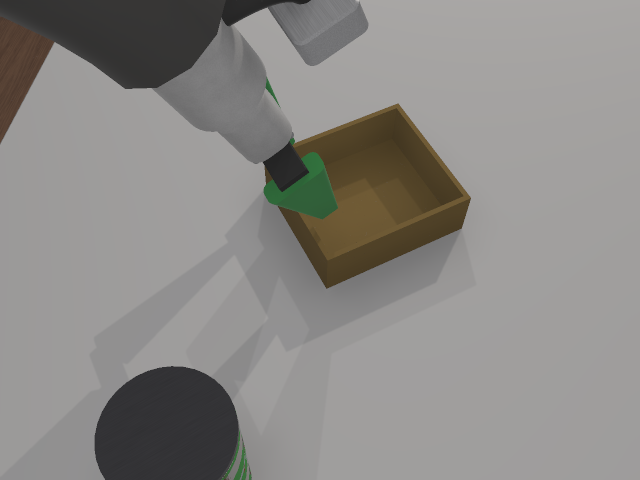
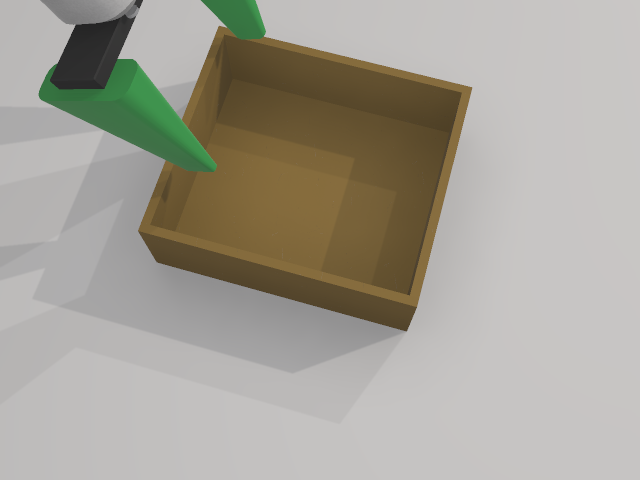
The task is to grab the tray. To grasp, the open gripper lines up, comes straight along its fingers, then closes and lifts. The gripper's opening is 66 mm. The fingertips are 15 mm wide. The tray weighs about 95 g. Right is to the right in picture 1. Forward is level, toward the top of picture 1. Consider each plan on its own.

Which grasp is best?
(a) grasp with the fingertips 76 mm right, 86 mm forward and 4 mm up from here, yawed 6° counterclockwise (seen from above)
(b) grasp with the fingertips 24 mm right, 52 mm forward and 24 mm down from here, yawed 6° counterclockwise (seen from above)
(b)

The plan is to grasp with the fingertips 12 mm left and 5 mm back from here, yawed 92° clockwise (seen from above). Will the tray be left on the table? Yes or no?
Yes

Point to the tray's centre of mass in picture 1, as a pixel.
(363, 196)

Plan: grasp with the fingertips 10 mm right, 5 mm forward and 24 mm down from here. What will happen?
A finger hits the tray on the way in.

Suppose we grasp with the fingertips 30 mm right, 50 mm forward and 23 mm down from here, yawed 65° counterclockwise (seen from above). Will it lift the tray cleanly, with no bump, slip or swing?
No

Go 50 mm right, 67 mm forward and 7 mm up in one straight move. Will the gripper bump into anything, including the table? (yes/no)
no

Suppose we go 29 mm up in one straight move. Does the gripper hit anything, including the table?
No.
